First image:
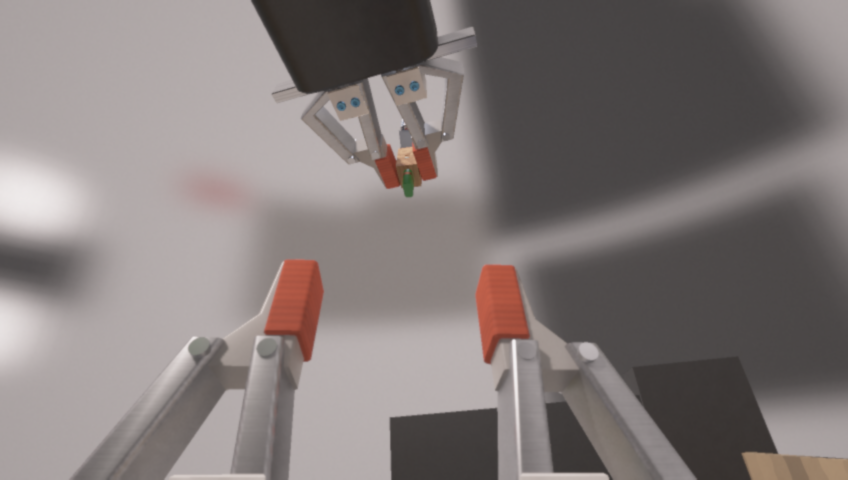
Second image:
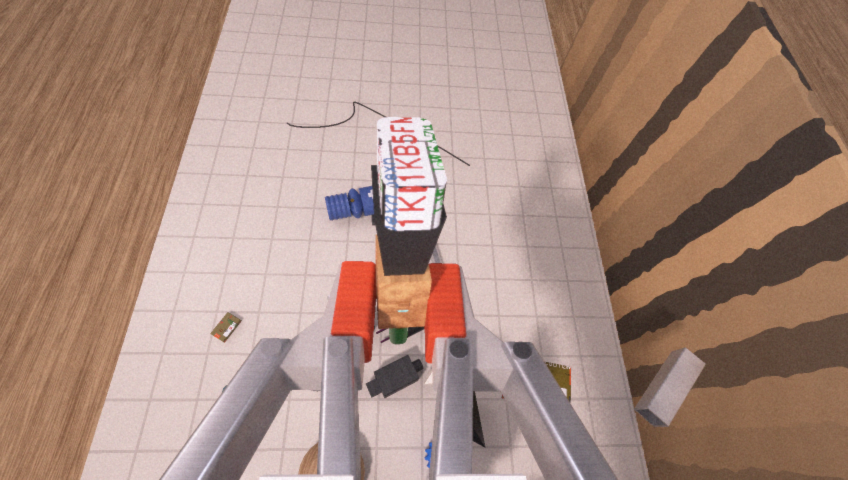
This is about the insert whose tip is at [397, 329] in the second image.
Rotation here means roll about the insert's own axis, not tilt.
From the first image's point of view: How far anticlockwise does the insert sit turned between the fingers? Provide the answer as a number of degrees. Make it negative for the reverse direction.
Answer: -6

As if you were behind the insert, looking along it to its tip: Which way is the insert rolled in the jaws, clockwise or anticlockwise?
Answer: Anticlockwise
